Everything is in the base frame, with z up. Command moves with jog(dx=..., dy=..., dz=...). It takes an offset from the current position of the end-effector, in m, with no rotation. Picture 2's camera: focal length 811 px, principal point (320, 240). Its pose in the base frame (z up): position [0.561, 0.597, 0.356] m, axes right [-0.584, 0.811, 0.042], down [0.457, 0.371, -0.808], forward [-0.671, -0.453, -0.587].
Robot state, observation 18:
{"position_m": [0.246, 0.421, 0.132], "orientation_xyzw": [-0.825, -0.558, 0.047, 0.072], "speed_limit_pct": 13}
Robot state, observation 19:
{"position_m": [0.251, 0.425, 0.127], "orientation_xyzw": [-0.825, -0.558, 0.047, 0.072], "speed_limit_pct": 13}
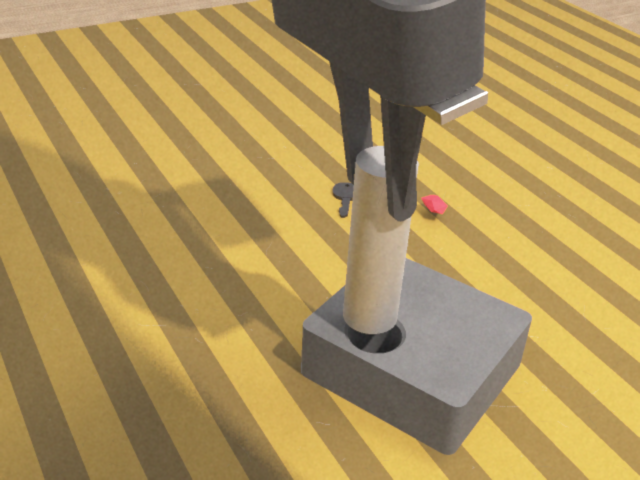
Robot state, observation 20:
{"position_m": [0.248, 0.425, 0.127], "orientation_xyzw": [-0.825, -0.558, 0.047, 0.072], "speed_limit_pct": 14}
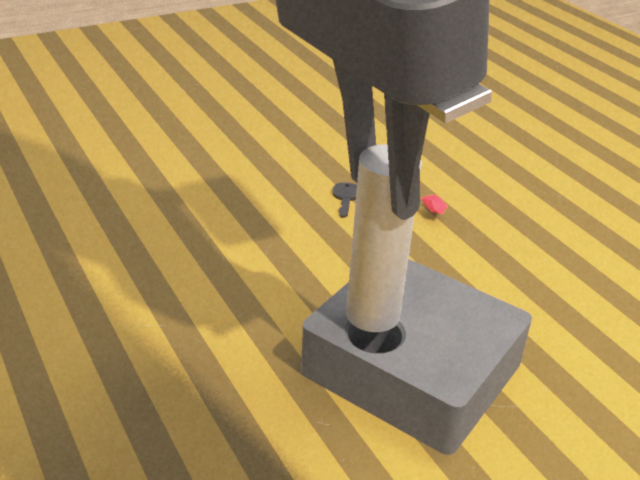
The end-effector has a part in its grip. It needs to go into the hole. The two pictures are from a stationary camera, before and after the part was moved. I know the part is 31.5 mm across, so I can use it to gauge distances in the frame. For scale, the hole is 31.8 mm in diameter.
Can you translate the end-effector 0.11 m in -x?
jog(dx=-0.110, dy=0.000, dz=0.000)
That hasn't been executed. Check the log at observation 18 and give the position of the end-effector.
[0.246, 0.421, 0.132]
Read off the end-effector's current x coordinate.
0.248
